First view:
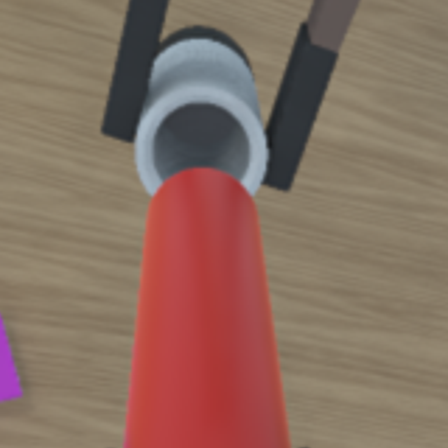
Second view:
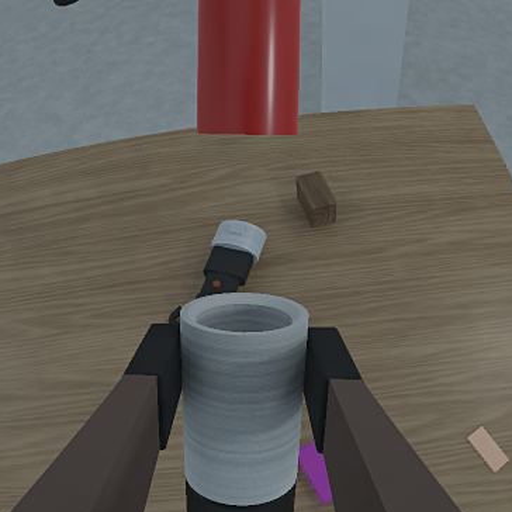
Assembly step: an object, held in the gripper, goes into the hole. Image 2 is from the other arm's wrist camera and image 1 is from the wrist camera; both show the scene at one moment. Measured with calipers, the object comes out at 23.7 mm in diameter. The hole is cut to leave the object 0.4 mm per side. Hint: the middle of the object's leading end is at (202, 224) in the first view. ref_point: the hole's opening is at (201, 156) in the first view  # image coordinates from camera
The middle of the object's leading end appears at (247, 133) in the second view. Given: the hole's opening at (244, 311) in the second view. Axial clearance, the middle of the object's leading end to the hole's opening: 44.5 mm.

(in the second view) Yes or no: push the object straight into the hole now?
Yes. It's lined up and straight, so guide it straight in.
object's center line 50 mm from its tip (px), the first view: (205, 335)
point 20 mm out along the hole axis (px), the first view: (202, 184)
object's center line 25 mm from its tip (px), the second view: (249, 29)
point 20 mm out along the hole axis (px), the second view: (245, 234)
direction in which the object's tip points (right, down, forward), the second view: [-0.01, 0.93, 0.37]
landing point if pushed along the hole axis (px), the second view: (244, 311)
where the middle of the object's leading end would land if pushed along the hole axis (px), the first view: (201, 156)
